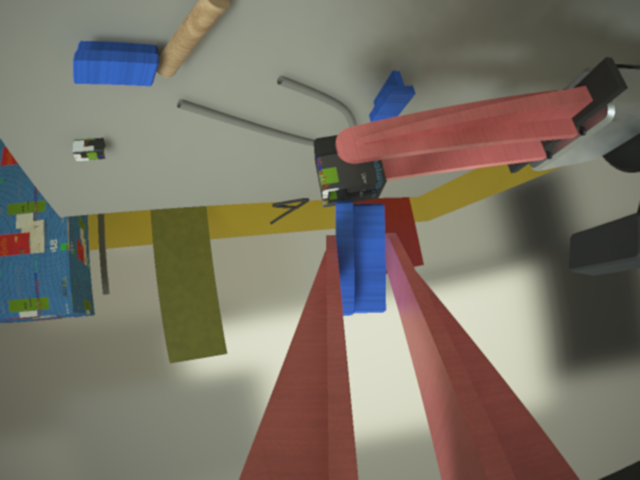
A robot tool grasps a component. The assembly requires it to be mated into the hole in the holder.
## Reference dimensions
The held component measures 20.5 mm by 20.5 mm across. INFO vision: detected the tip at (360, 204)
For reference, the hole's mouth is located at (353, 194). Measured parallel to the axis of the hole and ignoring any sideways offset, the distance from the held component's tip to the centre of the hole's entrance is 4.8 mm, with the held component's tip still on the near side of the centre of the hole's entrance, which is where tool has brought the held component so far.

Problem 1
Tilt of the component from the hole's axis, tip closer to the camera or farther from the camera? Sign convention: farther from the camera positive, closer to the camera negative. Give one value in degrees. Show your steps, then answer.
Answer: If it were straight, the component would be seen about 76° from end-on
It's seen about 80° from end-on
Its rear end leans 80 - 76 = 4° farther from the camera, so its tip points closer to the camera
So: -4
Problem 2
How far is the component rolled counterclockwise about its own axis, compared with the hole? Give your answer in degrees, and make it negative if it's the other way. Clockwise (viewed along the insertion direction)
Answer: 6
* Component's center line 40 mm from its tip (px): (361, 297)
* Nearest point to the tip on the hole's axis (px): (355, 205)
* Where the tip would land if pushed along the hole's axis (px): (358, 194)
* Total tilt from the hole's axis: 11 deg
